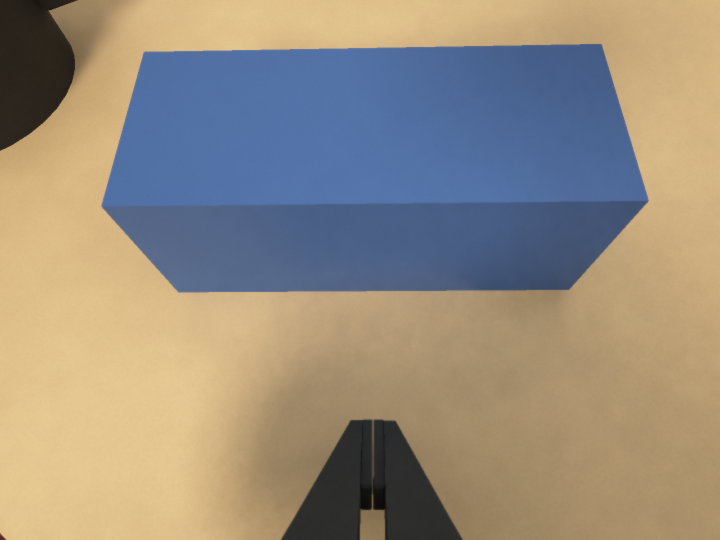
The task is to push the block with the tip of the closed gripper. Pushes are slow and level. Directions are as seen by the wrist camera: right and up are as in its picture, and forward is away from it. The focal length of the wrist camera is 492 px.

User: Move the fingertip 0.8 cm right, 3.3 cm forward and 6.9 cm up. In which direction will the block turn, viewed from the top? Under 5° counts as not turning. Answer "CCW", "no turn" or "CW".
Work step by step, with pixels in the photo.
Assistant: The push goes from (373, 429) to (395, 177).
In the photo, it goes mostly up.
The center of mass is at (371, 179). Projected to the push's height, it's at (371, 202).
The push's line passes right of the center of mass.
Pushing up, right of the center of mass, turns it counterclockwise.
Answer: CCW

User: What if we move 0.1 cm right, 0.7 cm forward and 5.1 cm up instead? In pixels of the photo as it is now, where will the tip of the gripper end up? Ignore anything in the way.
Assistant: (374, 226)

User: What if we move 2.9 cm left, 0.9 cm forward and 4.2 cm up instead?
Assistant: (261, 261)

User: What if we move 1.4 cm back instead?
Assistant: (374, 450)

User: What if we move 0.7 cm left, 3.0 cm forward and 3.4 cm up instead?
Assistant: (347, 287)
